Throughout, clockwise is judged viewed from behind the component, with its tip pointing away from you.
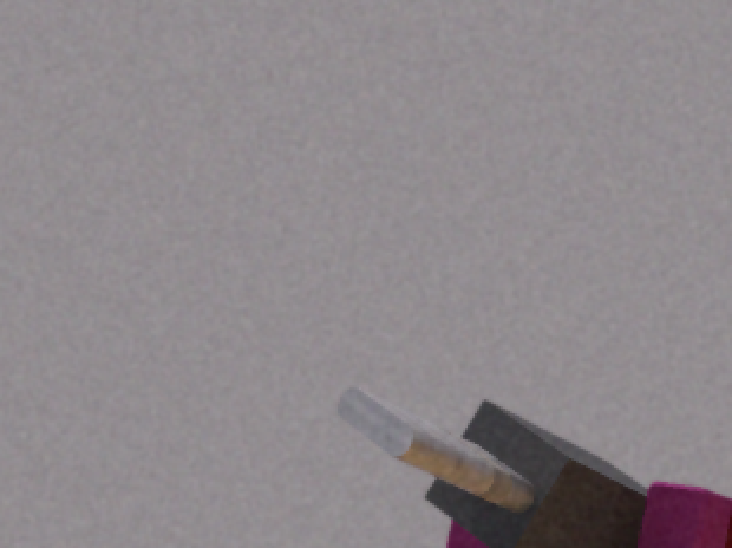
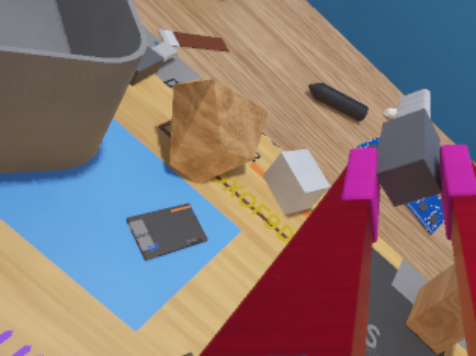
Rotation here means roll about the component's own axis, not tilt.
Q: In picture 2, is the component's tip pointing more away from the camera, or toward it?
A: Away

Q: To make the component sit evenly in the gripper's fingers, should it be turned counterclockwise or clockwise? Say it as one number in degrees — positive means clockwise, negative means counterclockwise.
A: 22
